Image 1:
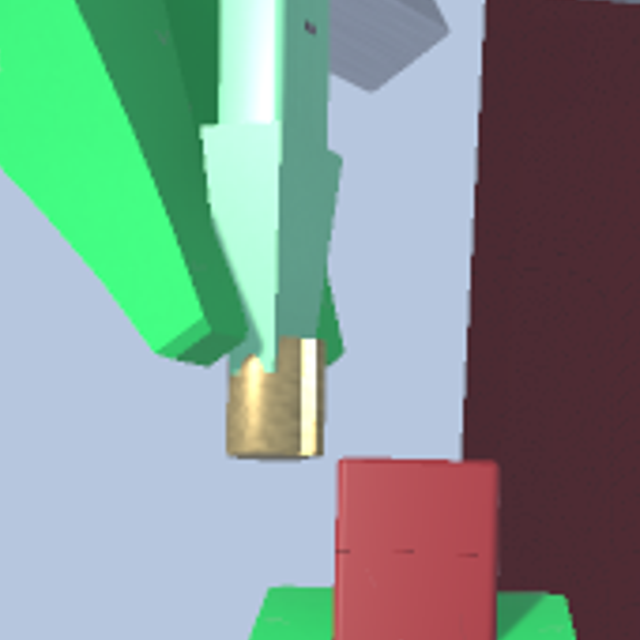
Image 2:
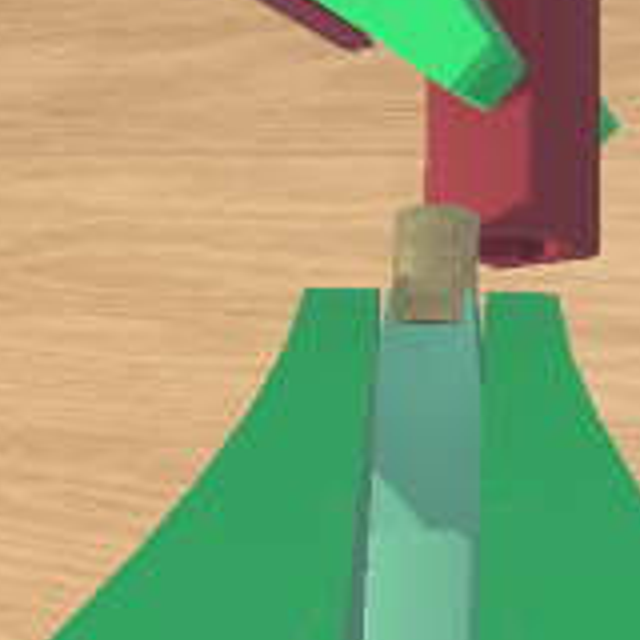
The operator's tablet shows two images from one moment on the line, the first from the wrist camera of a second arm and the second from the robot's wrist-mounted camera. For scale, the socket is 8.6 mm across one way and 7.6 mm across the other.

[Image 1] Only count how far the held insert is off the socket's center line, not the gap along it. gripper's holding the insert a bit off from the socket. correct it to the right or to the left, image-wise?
to the right
